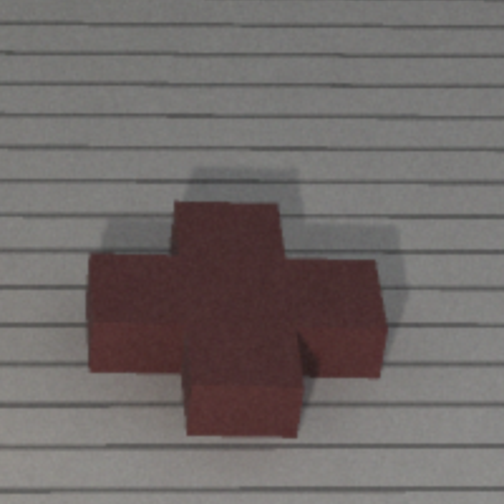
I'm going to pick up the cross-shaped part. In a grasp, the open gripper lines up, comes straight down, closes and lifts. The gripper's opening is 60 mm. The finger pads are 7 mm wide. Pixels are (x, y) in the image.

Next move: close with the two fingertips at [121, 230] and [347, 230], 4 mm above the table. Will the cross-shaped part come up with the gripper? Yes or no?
No
